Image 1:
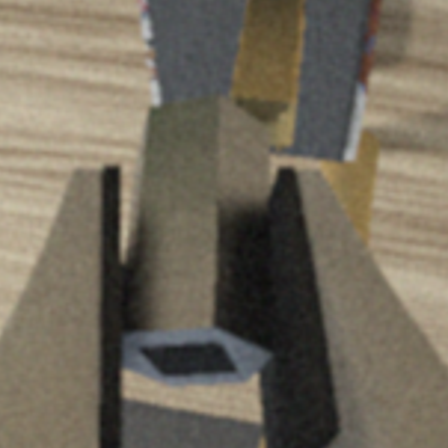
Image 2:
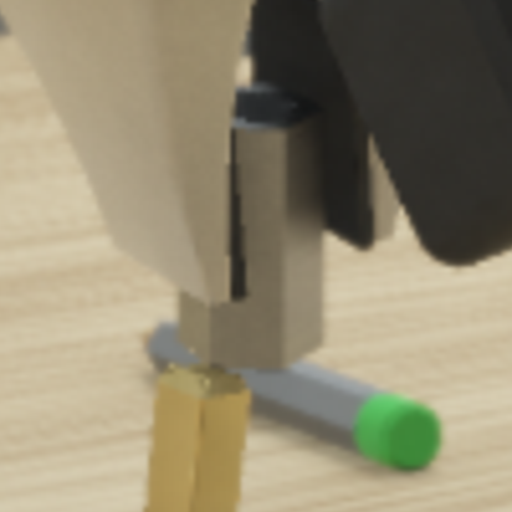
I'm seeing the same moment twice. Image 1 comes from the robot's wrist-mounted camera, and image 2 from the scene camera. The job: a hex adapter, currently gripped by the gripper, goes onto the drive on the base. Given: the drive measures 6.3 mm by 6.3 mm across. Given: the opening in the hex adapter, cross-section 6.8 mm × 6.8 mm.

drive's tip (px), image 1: (259, 132)
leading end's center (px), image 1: (201, 137)
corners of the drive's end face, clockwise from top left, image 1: (233, 111), (287, 117), (284, 152), (233, 146)
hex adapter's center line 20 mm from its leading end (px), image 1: (191, 327)
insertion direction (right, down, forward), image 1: [0.26, -0.81, 0.53]
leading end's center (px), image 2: (250, 346)
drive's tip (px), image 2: (205, 369)
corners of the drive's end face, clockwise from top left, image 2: (165, 365), (206, 358), (245, 374), (204, 381)
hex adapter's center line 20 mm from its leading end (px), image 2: (249, 137)
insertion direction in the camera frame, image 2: [-0.13, 0.90, 0.41]
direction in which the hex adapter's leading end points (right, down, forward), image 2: [-0.03, 0.86, 0.50]
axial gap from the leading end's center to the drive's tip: 2 mm
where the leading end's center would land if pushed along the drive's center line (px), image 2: (249, 362)
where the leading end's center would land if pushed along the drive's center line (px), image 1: (204, 125)
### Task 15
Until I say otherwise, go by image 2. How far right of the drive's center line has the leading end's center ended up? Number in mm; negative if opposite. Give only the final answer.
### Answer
+4
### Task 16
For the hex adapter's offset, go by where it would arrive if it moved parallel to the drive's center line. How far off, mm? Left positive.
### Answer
-4 mm
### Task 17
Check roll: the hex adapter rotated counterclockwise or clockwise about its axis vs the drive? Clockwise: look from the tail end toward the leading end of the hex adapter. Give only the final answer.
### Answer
counterclockwise
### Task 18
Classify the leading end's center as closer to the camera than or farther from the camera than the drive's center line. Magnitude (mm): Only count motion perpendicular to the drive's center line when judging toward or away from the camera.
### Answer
farther, 4 mm
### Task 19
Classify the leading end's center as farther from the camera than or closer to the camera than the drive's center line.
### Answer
farther
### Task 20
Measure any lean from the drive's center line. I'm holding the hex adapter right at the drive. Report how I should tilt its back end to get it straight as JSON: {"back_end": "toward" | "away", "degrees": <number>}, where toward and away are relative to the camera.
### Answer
{"back_end": "away", "degrees": 6}
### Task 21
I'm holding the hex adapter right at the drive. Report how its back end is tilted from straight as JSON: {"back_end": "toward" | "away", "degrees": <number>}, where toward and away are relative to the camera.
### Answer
{"back_end": "toward", "degrees": 6}
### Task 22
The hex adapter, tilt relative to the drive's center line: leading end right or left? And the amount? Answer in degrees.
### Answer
right, 6°
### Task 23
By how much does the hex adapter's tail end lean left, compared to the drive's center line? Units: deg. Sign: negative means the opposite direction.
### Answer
+6
